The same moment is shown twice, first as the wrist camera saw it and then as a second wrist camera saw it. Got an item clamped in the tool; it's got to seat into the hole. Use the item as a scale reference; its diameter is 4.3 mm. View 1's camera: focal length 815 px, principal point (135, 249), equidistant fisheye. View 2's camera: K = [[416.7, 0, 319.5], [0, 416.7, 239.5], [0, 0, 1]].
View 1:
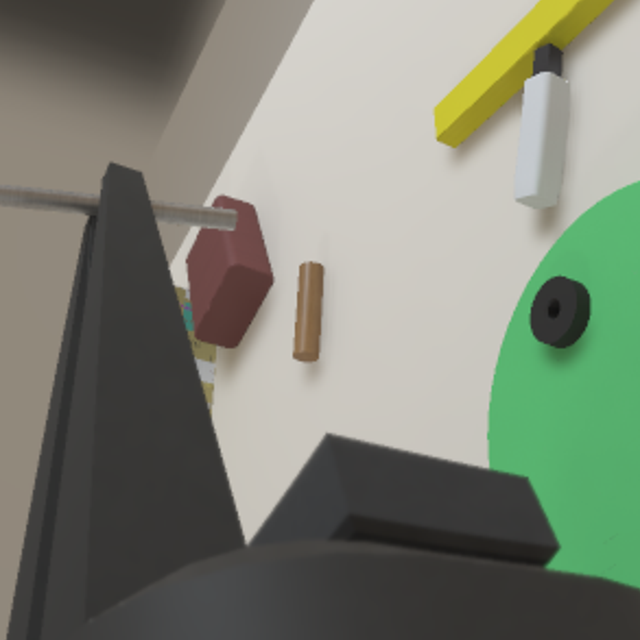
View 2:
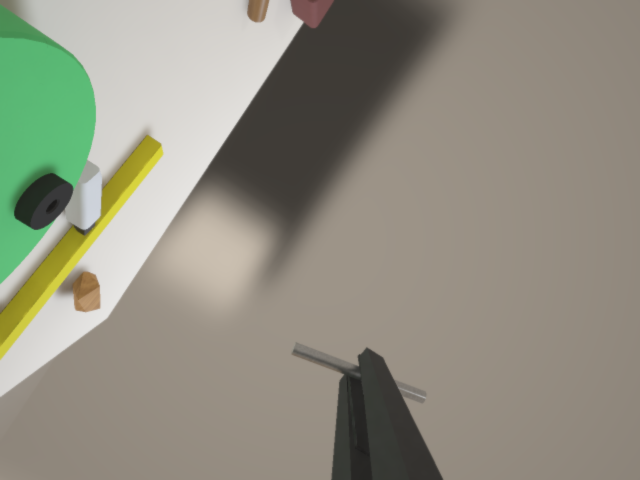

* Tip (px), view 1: (234, 220)
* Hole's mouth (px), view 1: (552, 309)
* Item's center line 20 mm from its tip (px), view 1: (137, 209)
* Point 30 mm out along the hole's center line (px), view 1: (461, 277)
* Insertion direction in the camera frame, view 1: [0.94, 0.28, 0.20]
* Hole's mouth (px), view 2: (52, 206)
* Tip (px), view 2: (293, 348)
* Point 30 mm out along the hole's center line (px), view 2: (139, 259)
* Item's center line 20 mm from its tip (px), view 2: (348, 368)
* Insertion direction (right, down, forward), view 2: [-0.82, -0.55, -0.15]
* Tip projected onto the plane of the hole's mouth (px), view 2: (52, 200)
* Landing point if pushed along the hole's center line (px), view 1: (549, 323)
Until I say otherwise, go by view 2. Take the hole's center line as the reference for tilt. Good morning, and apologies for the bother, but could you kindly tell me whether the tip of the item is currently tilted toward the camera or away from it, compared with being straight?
Away
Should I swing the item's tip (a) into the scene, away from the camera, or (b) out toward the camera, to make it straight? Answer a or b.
b
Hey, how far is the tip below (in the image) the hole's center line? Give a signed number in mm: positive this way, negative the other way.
-1.6
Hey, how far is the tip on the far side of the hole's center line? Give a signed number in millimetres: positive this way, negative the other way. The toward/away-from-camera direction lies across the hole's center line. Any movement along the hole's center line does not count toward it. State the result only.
-3.2
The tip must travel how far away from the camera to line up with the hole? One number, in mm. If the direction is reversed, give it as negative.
3.2
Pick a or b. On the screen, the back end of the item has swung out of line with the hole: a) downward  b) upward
b
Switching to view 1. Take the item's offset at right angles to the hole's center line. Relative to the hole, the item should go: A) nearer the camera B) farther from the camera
B
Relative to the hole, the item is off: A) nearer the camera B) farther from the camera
A
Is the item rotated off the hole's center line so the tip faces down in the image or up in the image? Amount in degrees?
11 deg up
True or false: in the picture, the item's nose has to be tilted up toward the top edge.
False
